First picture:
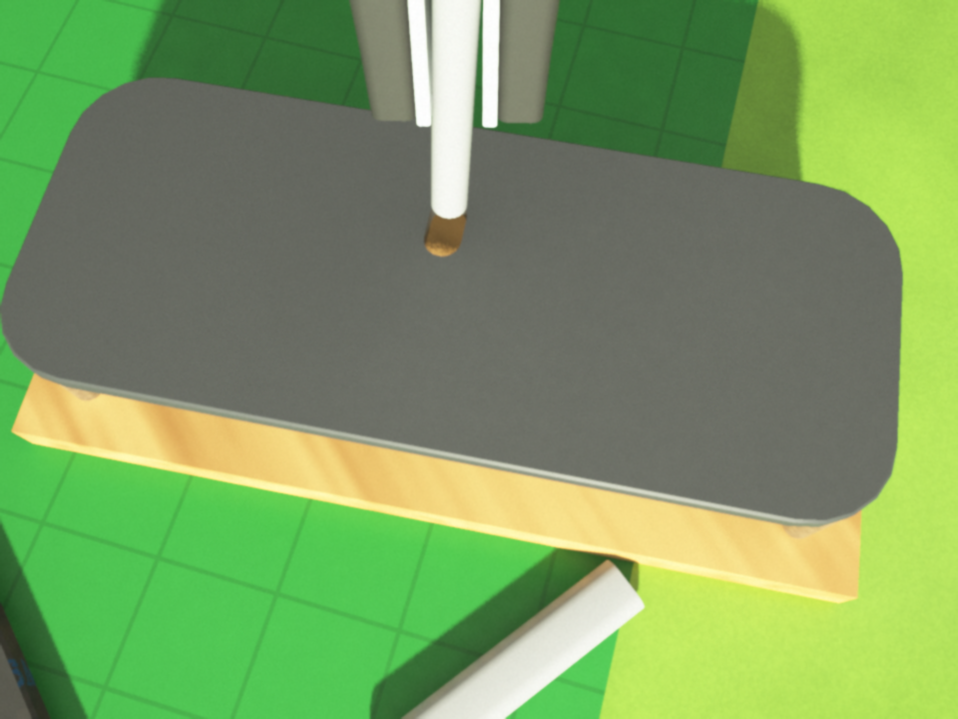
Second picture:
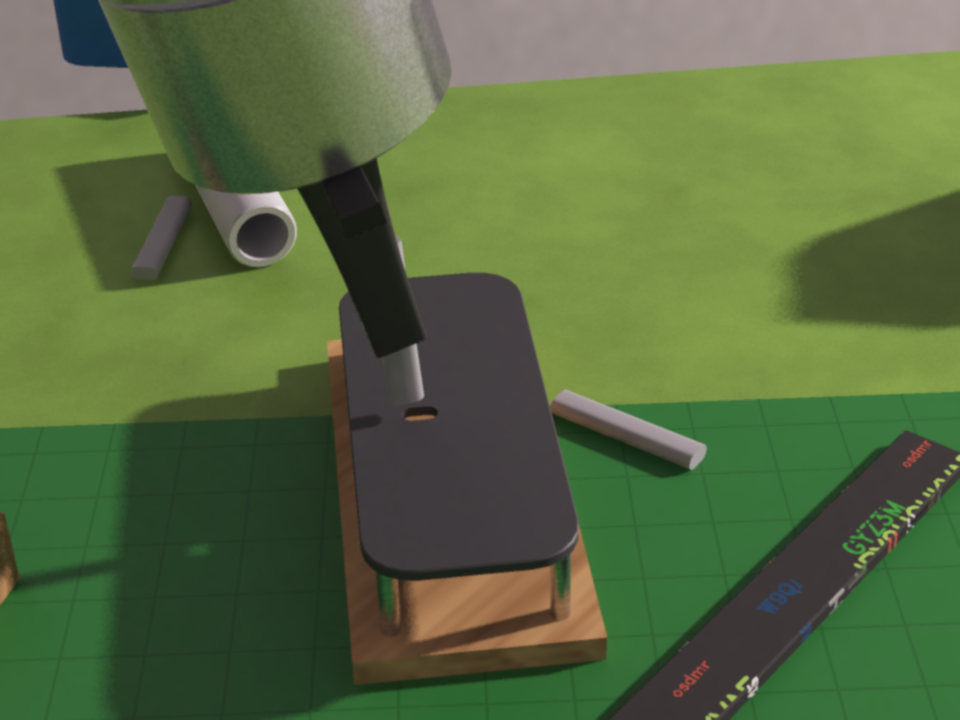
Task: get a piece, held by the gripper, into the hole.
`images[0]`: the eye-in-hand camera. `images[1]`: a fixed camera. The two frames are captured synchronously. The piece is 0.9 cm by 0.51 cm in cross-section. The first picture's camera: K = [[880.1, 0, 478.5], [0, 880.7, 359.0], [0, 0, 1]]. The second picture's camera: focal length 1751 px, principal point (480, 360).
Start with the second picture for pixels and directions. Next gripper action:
Tilt the piece's top 4° right and 2° to the near side, pivoting on its tip. Twist it 10° clockwise, as seen from its top. Move the piece 3 mm right. Then push it straight in.
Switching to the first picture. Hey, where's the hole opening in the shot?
(445, 227)
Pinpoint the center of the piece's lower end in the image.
(449, 191)
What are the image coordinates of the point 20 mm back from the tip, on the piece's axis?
(453, 96)
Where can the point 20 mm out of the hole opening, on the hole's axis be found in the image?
(439, 149)
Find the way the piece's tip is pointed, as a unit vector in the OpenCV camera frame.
[-0.05, 0.41, 0.91]
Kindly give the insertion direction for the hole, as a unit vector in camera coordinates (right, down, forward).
[0.00, 0.35, 0.94]
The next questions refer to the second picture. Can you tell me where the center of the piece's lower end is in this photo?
(406, 398)
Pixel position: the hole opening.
(419, 413)
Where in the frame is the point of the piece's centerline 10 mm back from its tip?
(401, 365)
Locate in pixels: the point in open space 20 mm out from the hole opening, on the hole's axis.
(416, 349)
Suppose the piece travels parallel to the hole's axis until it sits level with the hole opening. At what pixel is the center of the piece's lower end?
(407, 413)
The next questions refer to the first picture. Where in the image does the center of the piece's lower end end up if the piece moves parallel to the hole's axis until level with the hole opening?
(450, 209)
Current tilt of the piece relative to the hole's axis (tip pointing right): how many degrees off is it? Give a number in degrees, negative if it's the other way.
-3
